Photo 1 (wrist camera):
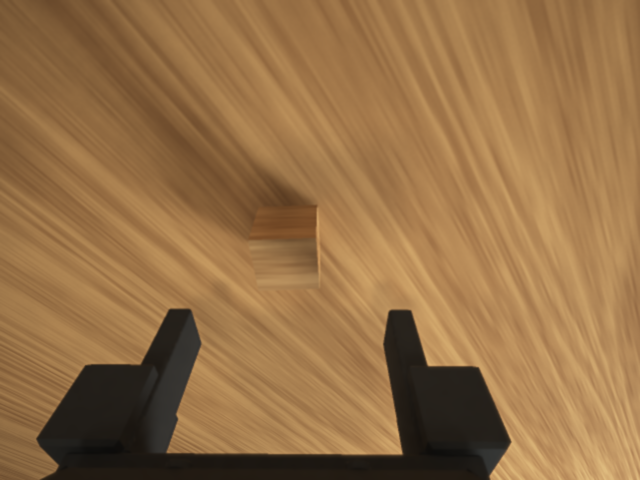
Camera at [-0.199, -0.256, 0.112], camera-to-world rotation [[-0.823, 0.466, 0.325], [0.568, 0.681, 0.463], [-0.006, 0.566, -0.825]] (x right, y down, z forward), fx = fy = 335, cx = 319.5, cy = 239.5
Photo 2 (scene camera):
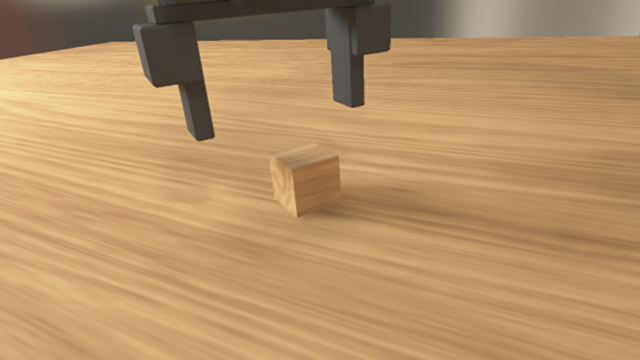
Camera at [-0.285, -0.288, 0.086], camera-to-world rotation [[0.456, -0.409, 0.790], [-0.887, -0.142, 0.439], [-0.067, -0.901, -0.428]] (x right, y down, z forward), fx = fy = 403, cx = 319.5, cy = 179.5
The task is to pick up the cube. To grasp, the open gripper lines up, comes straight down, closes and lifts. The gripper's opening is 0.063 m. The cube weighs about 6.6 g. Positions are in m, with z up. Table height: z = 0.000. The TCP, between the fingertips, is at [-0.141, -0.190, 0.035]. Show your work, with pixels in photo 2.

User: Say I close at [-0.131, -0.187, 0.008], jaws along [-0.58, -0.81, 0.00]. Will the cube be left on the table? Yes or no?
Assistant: Open fingertips: [269, 147] and [320, 189]
Their height above the table: 0.008 m
Way in: a finger hits the cube at [304, 166].
Answer: Yes
